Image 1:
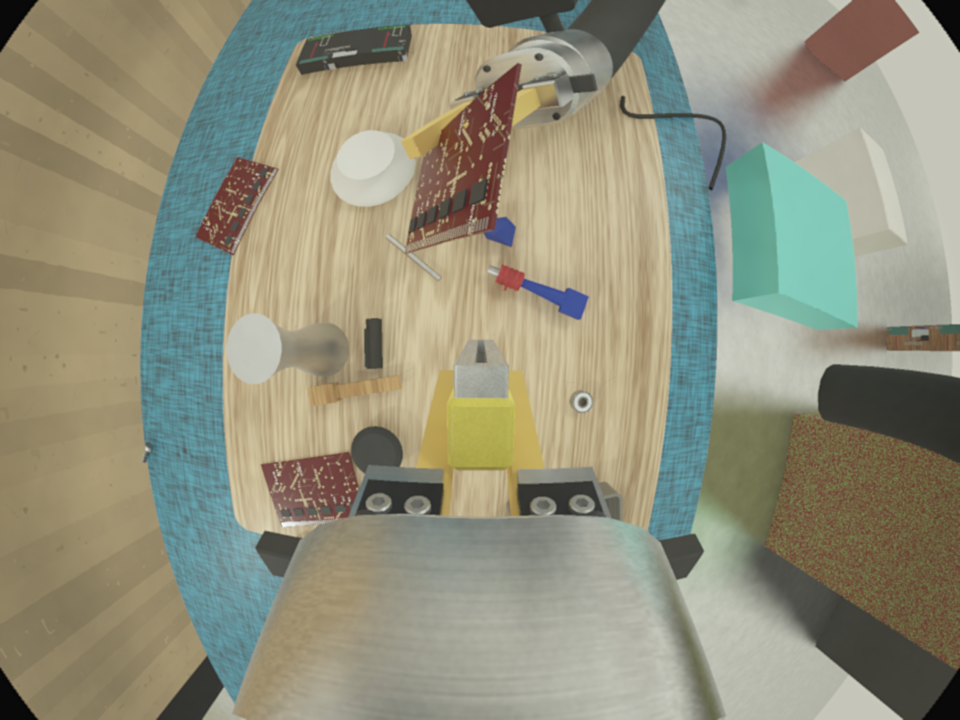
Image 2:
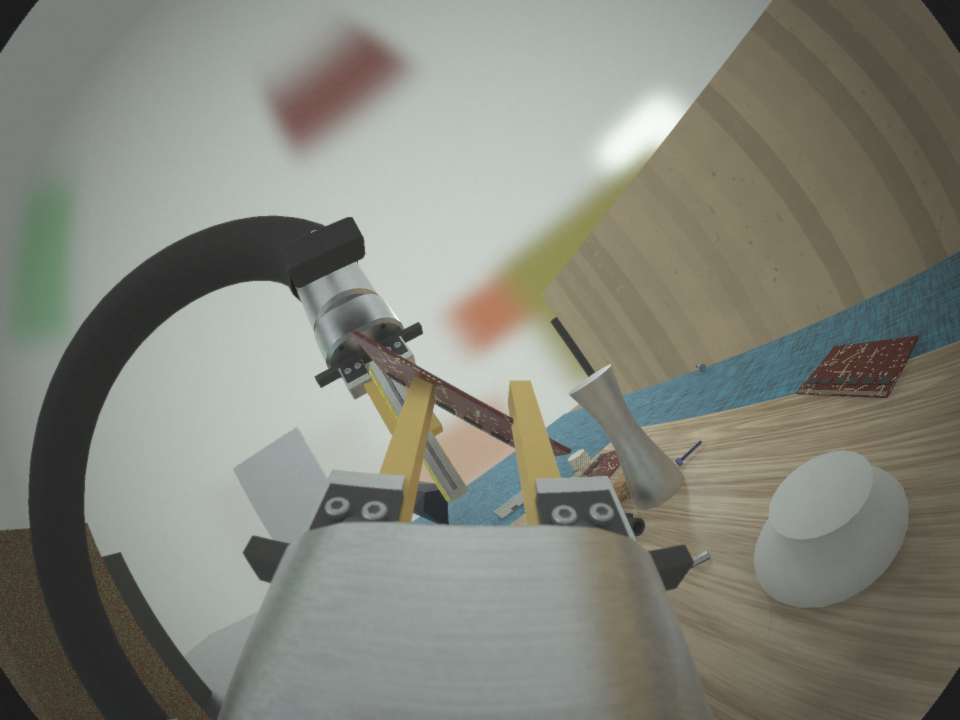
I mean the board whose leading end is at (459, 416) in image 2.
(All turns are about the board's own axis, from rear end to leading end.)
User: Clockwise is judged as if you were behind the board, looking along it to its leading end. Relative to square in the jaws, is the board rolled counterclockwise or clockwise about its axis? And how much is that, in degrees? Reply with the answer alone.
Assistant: 27.9° clockwise

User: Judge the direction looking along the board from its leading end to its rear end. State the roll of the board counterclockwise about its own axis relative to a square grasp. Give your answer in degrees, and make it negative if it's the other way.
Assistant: 27.9
